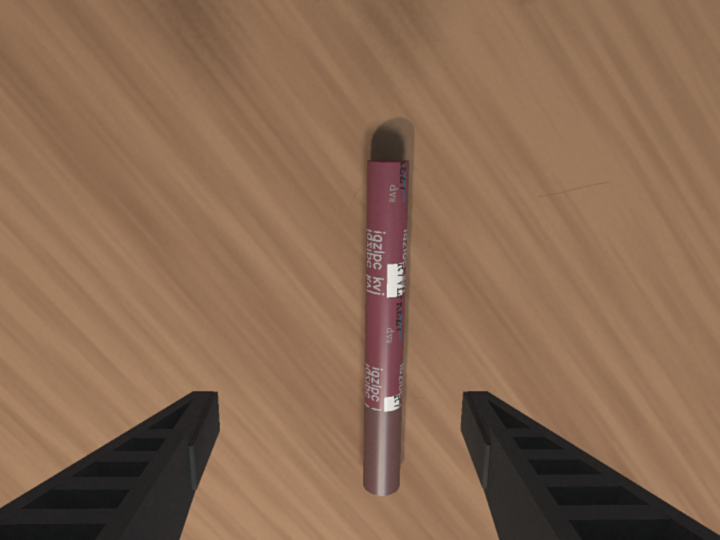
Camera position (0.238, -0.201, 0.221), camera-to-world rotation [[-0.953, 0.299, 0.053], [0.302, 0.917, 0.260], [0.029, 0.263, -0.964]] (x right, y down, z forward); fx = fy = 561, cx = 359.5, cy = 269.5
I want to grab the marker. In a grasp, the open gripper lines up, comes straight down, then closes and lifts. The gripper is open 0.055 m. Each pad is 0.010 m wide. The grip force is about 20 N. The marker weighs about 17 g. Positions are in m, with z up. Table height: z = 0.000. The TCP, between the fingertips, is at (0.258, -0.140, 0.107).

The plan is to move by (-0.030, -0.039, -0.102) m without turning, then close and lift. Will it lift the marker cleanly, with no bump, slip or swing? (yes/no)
yes

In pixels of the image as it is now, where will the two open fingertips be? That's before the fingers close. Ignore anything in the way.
(311, 164) and (455, 166)
